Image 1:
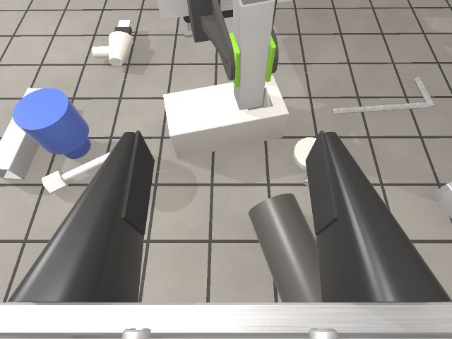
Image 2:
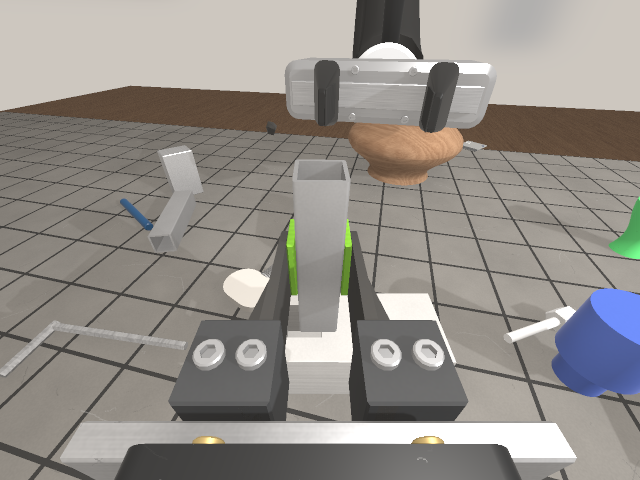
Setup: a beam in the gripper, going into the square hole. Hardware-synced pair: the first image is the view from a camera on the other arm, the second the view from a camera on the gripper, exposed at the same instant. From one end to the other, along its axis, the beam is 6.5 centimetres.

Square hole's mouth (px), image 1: (257, 98)
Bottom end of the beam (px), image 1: (247, 99)
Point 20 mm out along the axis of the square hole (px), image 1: (260, 75)
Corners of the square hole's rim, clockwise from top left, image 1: (241, 91), (266, 87), (273, 106), (248, 111)
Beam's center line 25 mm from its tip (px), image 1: (249, 68)
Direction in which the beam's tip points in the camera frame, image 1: [0.02, 0.46, 0.89]
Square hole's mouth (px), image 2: (302, 320)
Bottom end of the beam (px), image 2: (318, 316)
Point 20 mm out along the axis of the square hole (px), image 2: (300, 288)
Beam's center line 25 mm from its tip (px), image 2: (318, 274)
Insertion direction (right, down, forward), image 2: [-0.01, 0.79, 0.61]
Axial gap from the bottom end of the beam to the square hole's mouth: 2.1 mm
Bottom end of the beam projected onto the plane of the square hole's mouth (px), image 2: (318, 319)
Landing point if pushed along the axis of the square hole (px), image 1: (247, 101)

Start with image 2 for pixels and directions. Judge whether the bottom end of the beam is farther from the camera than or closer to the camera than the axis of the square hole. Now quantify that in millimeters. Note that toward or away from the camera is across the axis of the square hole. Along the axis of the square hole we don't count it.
0.2 mm farther

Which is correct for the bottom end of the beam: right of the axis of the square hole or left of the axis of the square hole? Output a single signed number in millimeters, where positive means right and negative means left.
6.6

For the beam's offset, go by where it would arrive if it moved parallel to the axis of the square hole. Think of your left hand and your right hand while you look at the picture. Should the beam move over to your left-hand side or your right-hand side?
It should move over to the left-hand side.
